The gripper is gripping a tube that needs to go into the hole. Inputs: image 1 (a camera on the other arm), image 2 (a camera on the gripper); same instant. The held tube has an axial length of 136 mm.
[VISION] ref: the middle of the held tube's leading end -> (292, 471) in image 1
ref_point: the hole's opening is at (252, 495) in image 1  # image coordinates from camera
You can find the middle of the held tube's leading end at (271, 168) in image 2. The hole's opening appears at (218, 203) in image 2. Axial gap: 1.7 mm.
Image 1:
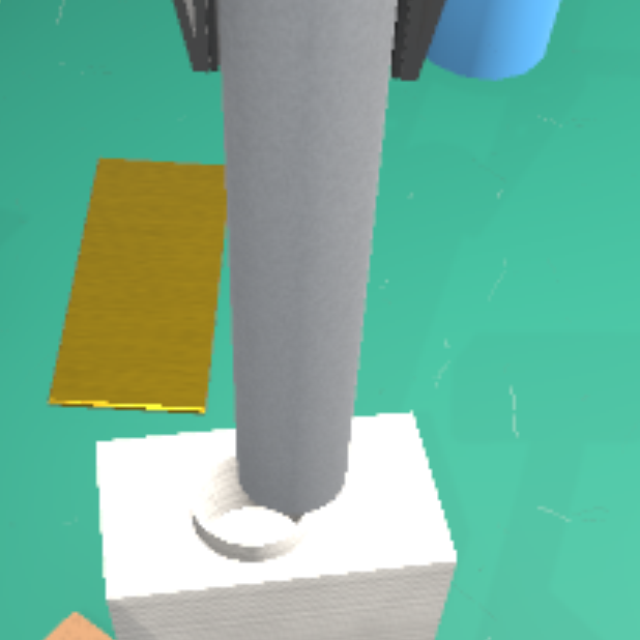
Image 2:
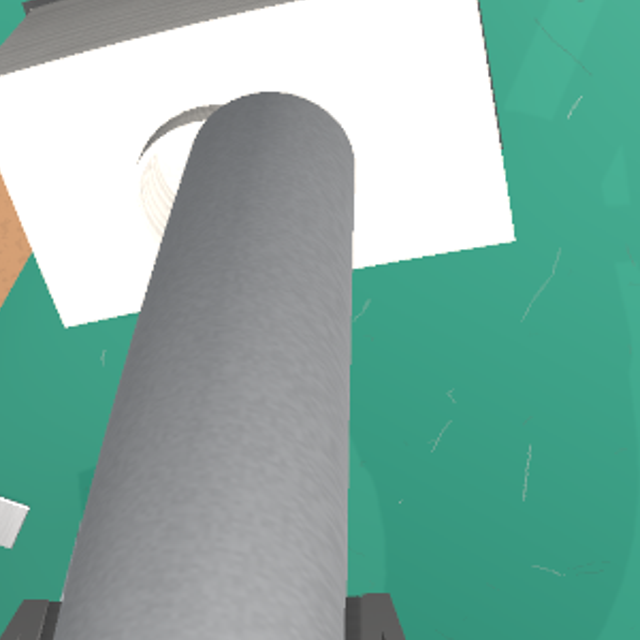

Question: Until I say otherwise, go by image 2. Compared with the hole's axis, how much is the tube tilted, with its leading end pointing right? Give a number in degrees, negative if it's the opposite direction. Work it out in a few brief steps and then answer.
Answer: Leading end at (271, 168)
50 mm back along its center line: (247, 316)
If it were straight, that would be at (247, 314)
The difference has a component of 0.2 px right
At about 6.76 px/mm, that's 0.2 / 6.76 = 0.0 mm
Its back end leans asin(0.0 / 50) = 0° that way
Answer: 0

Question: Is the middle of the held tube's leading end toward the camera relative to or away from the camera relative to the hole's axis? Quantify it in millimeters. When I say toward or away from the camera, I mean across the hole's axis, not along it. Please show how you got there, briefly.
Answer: Image 2: leading end at (271, 168), hole at (218, 203)
Image 1: leading end at (292, 471), hole at (252, 495)
Let g be the gap along the axis, d the offset away from image 2's camera, and s the offset to the right in image 2
s ≈ 8.3 mm
In image 2 it looks -8.7 mm out along the axis: 0.47 g + 0.88 d - 0.04 s = -8.7
In image 1 it looks 6.5 mm out along the axis: 0.66 g - 0.71 d - 0.24 s = 6.5
Solving: g = 1.7 mm, d = -10.4 mm
Answer: toward, 10.4 mm

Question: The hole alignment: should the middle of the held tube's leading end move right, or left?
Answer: left
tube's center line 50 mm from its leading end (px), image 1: (297, 324)
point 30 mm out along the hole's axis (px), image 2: (198, 285)
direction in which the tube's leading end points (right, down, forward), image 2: [-0.06, -0.67, 0.74]
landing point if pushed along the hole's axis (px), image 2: (272, 164)
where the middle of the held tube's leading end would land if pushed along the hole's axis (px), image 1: (292, 476)
